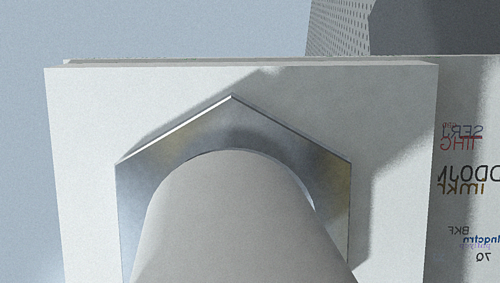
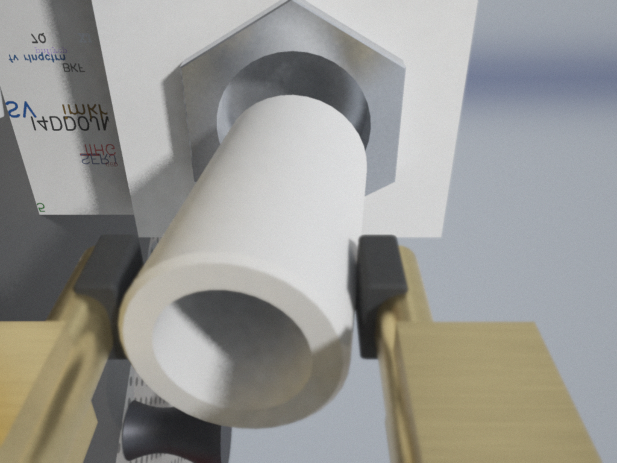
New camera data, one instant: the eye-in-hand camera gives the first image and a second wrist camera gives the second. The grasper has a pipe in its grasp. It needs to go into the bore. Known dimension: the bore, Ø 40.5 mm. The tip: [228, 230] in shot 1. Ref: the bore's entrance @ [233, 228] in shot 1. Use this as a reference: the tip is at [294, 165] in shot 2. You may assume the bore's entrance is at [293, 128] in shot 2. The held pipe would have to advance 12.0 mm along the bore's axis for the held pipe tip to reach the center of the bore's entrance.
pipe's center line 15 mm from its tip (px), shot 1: [234, 263]
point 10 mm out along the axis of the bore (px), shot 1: [231, 246]
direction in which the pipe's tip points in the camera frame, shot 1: [-0.11, -0.25, 0.96]
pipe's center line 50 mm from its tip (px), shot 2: [253, 288]
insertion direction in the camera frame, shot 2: [0.00, -0.55, 0.83]
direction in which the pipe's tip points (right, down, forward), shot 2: [0.12, -0.53, 0.84]
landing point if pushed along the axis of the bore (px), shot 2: [295, 144]
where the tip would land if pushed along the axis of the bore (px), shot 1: [231, 210]

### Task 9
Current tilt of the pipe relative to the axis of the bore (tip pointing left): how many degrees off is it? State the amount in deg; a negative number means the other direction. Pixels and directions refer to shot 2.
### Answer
-7

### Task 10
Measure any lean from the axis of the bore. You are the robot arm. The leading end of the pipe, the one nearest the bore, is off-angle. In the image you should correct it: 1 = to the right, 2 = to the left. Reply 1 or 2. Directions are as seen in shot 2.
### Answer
2

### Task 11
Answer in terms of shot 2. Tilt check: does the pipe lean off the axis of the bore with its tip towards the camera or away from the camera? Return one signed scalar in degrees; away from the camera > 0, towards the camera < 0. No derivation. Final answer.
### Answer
+1

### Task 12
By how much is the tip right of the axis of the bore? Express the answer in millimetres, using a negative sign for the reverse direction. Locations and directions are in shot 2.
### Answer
+0.6

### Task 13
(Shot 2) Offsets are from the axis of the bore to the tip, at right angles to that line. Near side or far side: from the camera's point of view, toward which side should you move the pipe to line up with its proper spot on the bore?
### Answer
Near side

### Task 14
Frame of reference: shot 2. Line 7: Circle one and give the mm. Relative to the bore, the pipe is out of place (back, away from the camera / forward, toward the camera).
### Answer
Back, away from the camera, 4.7 mm

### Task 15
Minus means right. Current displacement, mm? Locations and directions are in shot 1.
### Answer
1.0 mm

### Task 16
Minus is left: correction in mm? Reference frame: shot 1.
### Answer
1.0 mm
